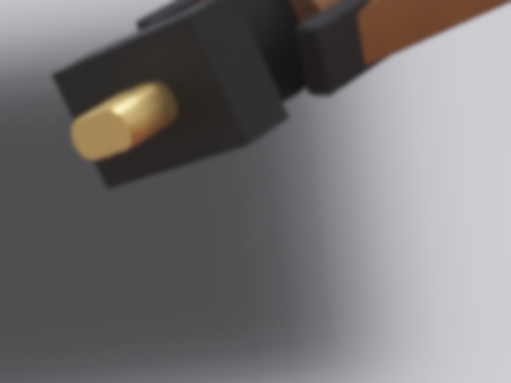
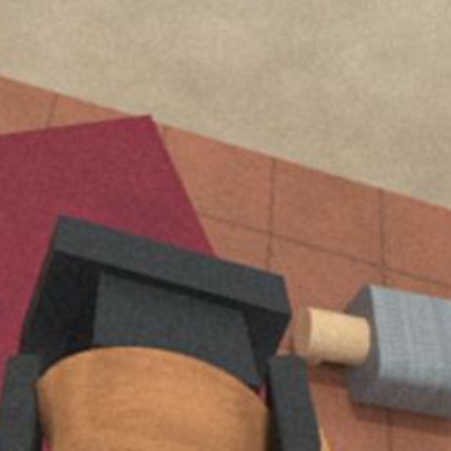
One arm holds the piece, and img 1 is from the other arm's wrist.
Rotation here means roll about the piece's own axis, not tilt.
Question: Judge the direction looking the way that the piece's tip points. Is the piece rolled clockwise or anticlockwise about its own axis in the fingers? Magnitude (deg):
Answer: clockwise, 17.9°
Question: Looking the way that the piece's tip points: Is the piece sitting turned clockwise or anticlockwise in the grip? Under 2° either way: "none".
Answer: clockwise
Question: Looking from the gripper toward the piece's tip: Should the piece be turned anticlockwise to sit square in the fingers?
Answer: yes
